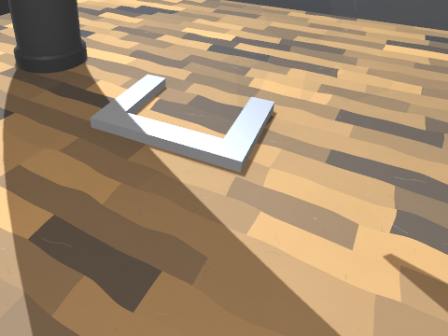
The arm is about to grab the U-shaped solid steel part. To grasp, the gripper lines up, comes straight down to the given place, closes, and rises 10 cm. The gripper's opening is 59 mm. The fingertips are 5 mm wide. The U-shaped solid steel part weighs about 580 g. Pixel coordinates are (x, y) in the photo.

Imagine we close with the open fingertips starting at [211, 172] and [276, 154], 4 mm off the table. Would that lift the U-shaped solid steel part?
No.
